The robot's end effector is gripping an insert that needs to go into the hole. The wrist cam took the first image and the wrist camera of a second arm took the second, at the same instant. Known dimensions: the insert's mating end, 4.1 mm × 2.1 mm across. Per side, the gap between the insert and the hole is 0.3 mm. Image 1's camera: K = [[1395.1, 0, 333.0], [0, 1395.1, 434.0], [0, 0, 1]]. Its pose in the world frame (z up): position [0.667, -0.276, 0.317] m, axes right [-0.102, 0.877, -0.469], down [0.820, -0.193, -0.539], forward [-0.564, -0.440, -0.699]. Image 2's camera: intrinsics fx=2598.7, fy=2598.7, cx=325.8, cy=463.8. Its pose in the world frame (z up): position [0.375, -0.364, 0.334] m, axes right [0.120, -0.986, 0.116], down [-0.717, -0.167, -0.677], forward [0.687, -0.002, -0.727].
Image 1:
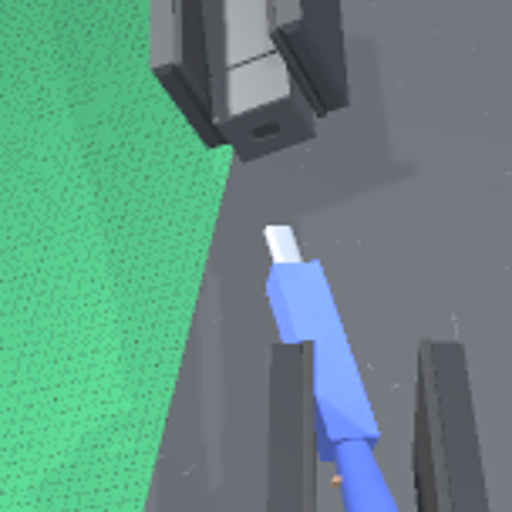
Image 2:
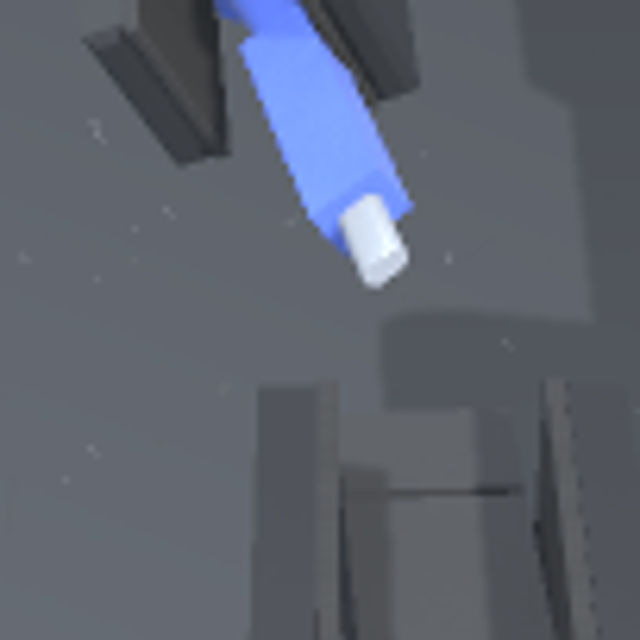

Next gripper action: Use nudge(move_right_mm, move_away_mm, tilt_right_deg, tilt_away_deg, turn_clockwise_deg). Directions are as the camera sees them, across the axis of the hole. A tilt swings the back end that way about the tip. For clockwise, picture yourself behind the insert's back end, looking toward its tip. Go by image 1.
nudge(0.2, 3.2, -8, 2, -36)
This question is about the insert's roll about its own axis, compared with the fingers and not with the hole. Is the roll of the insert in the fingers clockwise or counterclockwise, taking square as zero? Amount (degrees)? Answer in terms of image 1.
Hard to tell from this view: probably between 33° clockwise and 0°. I'd look again from closer, or from another side.
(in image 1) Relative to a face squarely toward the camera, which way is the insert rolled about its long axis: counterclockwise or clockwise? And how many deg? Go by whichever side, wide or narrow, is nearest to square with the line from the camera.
Can't tell exactly from this view: probably between 59° clockwise and 16° clockwise. I'd look again from closer, or from another side.
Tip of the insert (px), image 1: (277, 230)
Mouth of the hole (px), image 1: (266, 131)
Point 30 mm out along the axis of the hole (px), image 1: (286, 287)
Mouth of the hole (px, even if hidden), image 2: (419, 466)
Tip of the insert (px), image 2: (385, 268)
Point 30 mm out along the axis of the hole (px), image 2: (387, 246)
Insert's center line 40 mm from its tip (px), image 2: (284, 36)
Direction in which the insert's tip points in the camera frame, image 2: [0.21, 0.59, -0.78]
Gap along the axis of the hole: 22 mm
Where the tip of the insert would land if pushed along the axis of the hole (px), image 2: (409, 432)
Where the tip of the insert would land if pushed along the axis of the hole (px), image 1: (263, 117)
